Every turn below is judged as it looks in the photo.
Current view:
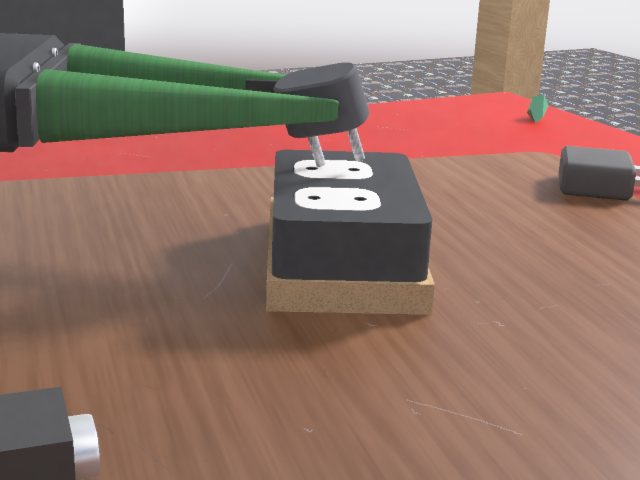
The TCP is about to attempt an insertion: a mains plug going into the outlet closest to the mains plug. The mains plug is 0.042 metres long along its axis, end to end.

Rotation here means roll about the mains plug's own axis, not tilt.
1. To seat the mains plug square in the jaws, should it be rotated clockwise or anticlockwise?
Anticlockwise
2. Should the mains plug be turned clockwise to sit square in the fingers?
No
